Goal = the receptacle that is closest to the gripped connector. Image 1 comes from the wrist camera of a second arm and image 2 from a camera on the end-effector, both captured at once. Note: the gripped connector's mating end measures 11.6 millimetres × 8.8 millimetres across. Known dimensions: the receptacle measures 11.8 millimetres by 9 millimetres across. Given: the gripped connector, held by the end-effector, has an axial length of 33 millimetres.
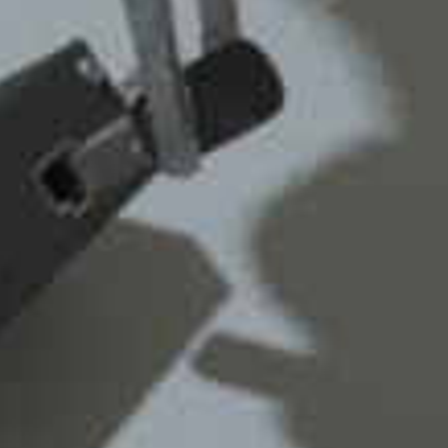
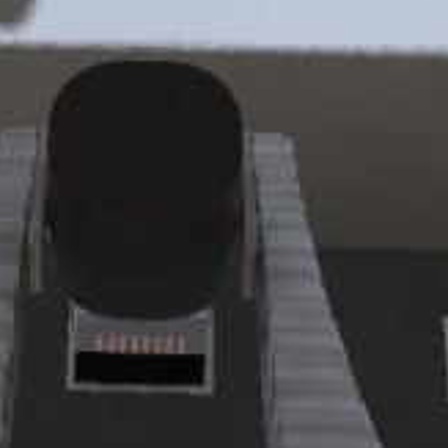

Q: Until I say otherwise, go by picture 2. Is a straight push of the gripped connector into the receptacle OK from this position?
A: No. Swing the gripped connector's tail end 2° away from the camera, pivoting on its tip. Then guide it straight in.
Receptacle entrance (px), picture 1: [64, 176]
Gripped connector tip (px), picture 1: [94, 162]
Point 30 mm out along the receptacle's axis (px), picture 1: [204, 111]
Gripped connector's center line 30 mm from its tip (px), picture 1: [235, 88]
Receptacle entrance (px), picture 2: [140, 349]
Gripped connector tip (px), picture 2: [140, 317]
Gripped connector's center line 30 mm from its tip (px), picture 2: [144, 158]
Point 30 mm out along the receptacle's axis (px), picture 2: [143, 189]
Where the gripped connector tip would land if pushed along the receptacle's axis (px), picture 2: [140, 349]
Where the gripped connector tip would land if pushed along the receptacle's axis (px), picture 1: [64, 176]
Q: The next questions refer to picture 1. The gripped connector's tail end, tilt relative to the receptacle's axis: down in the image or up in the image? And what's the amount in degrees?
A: Up, 2°
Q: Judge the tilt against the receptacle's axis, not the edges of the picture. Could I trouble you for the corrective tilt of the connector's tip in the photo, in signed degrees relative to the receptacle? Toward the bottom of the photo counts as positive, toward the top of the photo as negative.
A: -2°
